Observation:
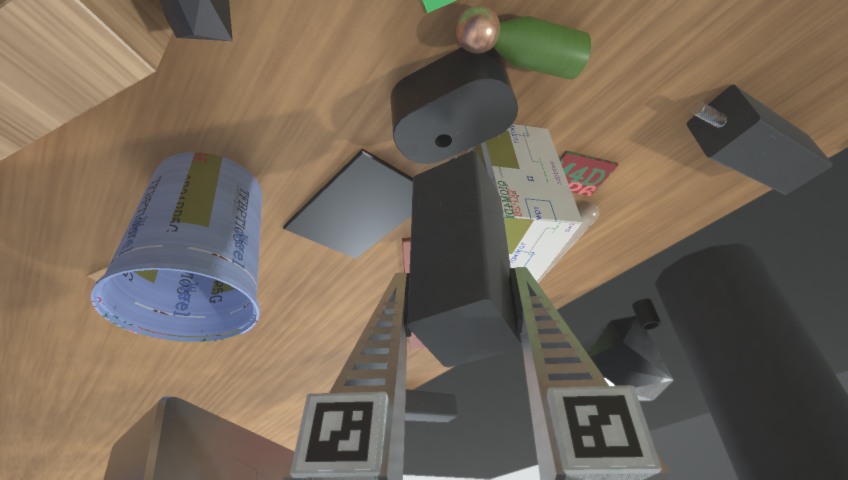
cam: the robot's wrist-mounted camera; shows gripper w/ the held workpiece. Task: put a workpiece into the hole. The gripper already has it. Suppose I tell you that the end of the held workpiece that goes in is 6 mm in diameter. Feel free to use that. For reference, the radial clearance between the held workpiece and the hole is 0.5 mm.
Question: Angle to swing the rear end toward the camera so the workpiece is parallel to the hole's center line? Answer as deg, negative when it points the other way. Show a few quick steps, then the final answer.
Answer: Leading end at (456, 163)
50 mm back along its center line: (461, 255)
If it were straight, that would be at (476, 272)
The difference has a component of 16.5 px toward the camera
At about 1.74 px/mm, that's 16.5 / 1.74 = 9.5 mm
Its rear end leans asin(9.5 / 50) = 11° that way, so its leading end points away from the camera
Final answer: -11

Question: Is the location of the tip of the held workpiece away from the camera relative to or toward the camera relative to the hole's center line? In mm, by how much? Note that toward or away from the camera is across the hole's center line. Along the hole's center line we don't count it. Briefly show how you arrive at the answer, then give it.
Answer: Leading end at (456, 163), hole at (443, 141)
Gap along the axis ≈ 13.7 mm
Pushed straight in, it lands at (451, 139)
Its miss has a component of 0.3 px toward the camera
Scale that way ≈ 1.89 px/mm
Offset = 0.3 / 1.89 = 0.2 mm
Final answer: toward, 0.2 mm

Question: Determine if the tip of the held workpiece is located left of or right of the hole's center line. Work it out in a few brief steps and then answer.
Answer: Leading end at (456, 163), hole at (443, 141)
Gap along the axis ≈ 13.7 mm
Pushed straight in, it lands at (451, 139)
Its miss has a component of 8.6 px right
Scale that way ≈ 2.5 px/mm
Offset = 8.6 / 2.5 = 3.4 mm
Final answer: right

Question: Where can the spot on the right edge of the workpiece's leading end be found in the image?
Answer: (463, 161)

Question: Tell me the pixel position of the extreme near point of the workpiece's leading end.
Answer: (455, 156)

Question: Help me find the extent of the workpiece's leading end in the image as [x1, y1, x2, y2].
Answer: [448, 156, 463, 169]

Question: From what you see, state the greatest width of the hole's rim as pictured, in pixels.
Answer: 17 px

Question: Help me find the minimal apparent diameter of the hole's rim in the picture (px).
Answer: 13 px
